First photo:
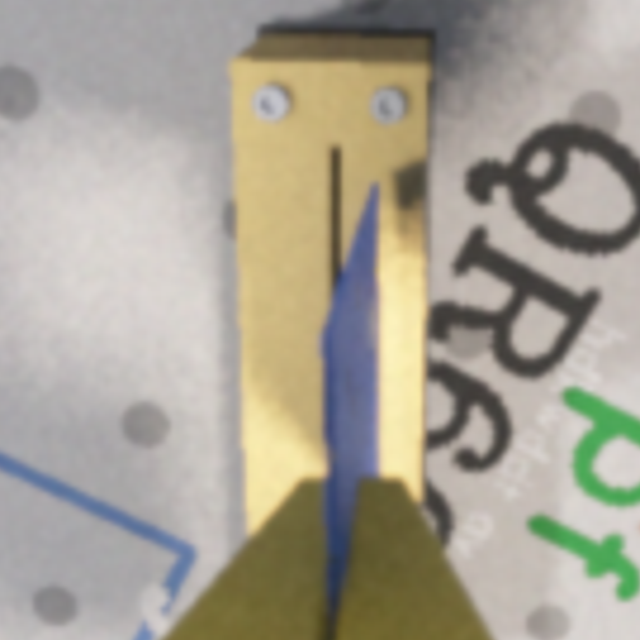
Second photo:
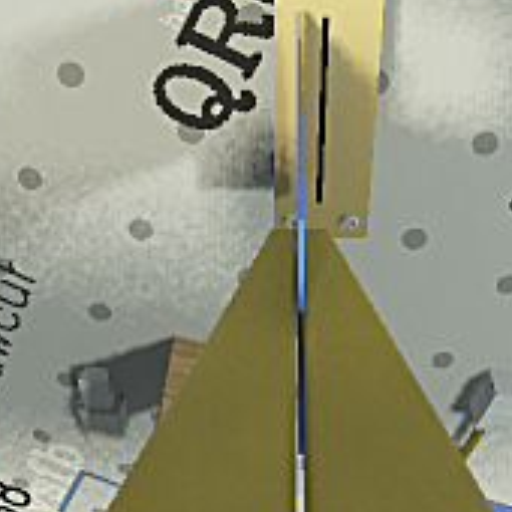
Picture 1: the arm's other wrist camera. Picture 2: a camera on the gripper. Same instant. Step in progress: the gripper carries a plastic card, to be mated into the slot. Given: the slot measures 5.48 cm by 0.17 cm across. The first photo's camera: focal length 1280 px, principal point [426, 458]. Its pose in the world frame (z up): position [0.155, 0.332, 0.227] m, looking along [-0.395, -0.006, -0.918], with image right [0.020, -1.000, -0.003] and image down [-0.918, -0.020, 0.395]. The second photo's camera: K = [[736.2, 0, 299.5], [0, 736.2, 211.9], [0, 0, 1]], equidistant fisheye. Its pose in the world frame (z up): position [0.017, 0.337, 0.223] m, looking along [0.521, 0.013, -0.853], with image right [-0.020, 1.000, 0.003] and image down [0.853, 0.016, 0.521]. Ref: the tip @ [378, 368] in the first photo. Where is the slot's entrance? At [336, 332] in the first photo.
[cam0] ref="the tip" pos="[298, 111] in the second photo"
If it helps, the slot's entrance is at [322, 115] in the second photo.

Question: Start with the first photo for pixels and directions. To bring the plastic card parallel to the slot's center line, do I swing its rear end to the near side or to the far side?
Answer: far side
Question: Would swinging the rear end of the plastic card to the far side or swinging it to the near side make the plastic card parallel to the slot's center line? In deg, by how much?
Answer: 3° to the far side
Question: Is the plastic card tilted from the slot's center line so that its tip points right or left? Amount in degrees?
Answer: 1° right
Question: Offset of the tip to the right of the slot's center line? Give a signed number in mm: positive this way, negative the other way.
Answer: +7.0
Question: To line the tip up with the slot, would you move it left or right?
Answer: left
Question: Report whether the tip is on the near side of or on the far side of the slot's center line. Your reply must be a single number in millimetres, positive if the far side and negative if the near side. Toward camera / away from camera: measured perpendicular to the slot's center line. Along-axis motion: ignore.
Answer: +2.4
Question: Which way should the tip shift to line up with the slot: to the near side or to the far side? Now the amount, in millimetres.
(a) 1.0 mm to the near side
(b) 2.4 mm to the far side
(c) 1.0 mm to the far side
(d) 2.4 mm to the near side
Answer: d
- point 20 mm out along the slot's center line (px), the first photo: [326, 378]
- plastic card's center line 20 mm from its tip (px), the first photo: [371, 409]
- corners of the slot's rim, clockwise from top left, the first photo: [328, 150], [340, 150], [342, 496], [331, 496]
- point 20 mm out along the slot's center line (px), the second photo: [324, 148]
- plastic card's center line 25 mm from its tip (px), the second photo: [298, 161]
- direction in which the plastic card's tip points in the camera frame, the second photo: [-0.01, -0.57, 0.82]
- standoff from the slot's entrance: 5.6 mm
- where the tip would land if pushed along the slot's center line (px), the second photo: [298, 103]
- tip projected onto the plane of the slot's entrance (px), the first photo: [379, 355]
